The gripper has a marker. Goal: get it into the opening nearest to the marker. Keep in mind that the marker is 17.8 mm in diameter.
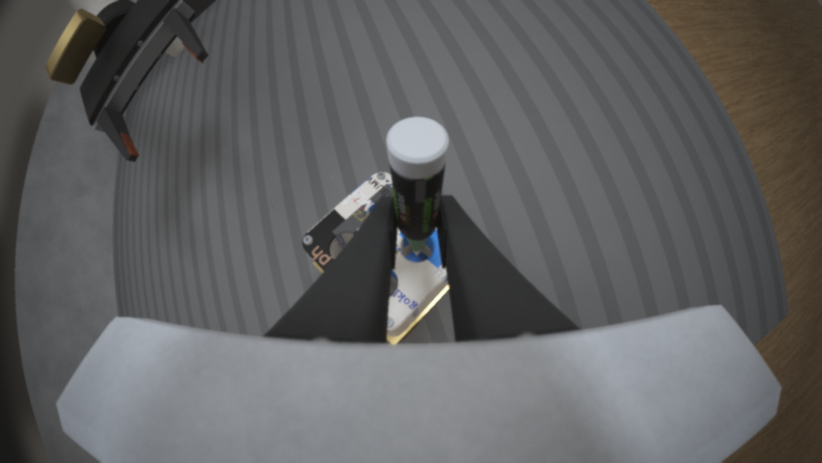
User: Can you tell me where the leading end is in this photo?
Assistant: (416, 253)
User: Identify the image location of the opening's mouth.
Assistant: (417, 245)
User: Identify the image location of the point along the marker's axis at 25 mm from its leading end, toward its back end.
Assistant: (417, 236)
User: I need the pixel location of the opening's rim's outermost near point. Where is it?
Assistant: (416, 261)
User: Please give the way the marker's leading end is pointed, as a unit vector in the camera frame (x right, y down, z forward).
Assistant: [0.02, 0.40, 0.91]
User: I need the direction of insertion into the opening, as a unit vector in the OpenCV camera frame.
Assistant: [0.01, 0.41, 0.91]
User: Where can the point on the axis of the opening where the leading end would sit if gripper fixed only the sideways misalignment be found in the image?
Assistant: (417, 245)
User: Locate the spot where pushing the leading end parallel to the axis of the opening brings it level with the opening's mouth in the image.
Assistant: (416, 253)
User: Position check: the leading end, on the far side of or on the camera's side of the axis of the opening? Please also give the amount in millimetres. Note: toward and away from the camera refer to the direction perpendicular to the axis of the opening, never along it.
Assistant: 4.9 mm to the camera's side
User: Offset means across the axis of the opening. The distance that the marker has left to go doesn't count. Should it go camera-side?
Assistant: No.
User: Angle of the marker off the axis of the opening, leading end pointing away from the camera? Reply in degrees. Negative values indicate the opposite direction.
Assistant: 0
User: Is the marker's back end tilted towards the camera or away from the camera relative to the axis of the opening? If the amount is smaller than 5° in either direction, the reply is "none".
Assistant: none
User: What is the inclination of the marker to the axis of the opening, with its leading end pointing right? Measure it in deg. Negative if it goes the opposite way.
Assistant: 0
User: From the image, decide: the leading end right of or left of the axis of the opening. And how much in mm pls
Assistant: 0.1 mm left
